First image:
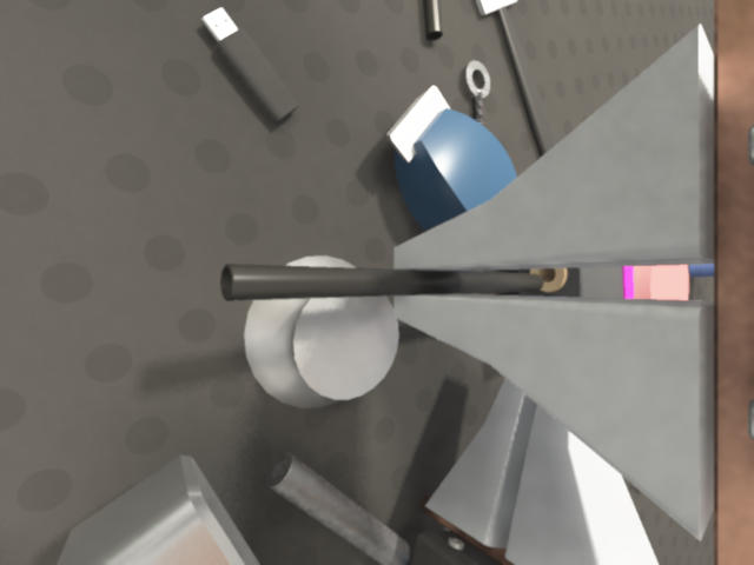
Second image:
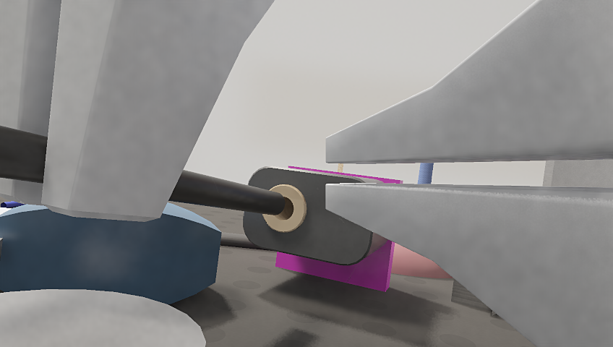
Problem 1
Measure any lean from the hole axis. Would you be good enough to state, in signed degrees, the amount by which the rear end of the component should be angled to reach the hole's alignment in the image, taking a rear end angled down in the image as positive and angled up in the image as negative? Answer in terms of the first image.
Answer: +4°
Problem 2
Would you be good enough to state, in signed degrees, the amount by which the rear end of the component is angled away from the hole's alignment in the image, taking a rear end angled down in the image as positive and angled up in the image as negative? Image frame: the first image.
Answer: -4°
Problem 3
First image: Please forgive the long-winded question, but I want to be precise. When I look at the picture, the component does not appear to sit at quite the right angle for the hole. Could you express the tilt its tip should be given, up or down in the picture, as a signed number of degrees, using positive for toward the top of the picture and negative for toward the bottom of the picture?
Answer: +4°
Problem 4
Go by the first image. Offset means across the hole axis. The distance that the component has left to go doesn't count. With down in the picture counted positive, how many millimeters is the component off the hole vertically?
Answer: 3.0 mm
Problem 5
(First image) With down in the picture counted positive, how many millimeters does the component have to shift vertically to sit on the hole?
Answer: -3.0 mm
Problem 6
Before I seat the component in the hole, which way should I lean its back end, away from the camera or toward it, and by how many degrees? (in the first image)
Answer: Away from the camera, by 7 degrees.
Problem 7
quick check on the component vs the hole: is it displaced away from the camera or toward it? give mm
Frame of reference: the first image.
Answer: toward the camera, 2.0 mm
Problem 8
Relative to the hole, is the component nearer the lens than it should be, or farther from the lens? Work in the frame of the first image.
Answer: Nearer
